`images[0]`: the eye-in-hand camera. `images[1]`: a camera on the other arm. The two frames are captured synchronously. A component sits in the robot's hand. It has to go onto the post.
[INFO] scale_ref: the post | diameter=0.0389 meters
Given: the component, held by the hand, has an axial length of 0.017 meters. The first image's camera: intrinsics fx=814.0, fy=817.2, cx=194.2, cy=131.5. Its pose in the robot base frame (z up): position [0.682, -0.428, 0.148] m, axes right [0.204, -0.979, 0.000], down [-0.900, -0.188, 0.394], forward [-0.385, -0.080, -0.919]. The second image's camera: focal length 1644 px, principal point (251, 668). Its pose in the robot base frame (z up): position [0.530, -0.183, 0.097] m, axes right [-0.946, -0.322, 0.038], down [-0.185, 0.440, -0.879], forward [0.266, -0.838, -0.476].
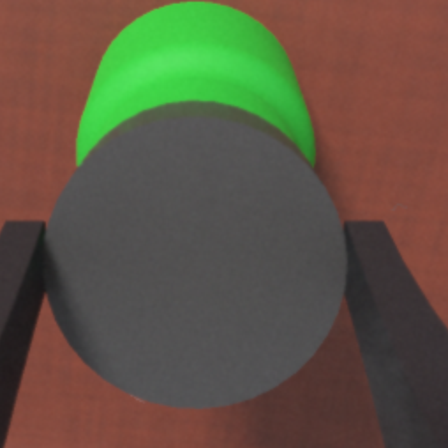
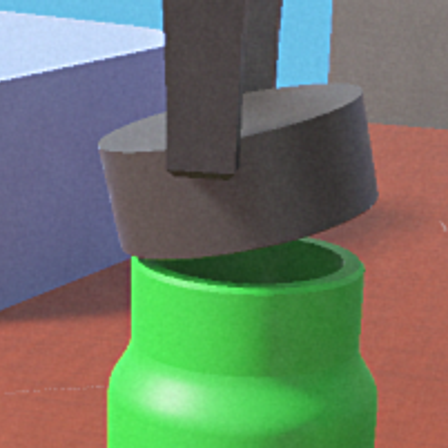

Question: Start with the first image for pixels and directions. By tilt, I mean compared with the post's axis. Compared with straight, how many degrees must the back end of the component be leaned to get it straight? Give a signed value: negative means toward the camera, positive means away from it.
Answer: +13°
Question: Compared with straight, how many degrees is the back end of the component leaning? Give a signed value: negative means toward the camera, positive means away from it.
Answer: -13°
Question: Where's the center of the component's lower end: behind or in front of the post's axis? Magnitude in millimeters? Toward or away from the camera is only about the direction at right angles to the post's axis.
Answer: 0 mm
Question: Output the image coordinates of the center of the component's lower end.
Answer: (195, 232)
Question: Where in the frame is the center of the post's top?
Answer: (196, 214)
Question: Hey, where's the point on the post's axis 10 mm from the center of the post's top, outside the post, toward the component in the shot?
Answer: (196, 245)
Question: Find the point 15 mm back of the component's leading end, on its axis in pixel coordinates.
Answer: (194, 263)
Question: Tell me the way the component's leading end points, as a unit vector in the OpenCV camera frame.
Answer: [0.01, -0.17, 0.98]
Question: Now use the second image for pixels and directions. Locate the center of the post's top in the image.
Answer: (248, 257)
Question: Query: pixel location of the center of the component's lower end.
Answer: (249, 220)
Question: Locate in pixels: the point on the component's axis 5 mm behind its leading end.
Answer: (243, 190)
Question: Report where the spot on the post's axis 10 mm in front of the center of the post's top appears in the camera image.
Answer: (250, 196)
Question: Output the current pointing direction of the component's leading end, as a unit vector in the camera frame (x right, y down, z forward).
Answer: [0.19, 0.87, 0.45]
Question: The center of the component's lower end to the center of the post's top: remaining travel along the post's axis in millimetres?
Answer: 6 mm
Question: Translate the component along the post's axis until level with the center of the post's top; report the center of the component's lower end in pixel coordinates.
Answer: (248, 257)
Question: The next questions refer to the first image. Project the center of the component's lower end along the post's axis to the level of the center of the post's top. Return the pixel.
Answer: (195, 213)
